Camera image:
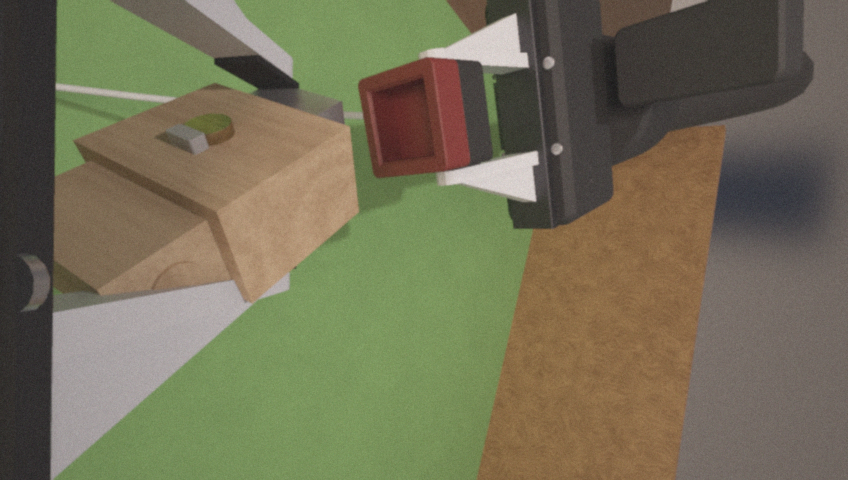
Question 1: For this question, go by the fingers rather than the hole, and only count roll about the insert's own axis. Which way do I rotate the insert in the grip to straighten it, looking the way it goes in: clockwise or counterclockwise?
counterclockwise
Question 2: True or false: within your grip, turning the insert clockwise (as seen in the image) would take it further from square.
True
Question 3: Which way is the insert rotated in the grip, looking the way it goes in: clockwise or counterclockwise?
clockwise
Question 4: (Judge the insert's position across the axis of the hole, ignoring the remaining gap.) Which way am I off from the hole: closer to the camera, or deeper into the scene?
Deeper into the scene.
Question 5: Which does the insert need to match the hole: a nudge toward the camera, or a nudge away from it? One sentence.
It needs a nudge toward the camera.
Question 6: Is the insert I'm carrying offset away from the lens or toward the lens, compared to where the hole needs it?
It's offset away from the lens.
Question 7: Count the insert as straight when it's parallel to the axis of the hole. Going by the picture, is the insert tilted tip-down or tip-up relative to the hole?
tip-up
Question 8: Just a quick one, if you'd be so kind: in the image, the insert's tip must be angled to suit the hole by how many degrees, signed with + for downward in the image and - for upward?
+20°
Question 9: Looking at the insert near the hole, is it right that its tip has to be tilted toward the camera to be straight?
Yes
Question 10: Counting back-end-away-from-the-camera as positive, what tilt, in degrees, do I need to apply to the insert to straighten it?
4 degrees
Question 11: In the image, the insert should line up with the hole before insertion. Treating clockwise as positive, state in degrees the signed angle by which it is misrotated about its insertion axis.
+26°
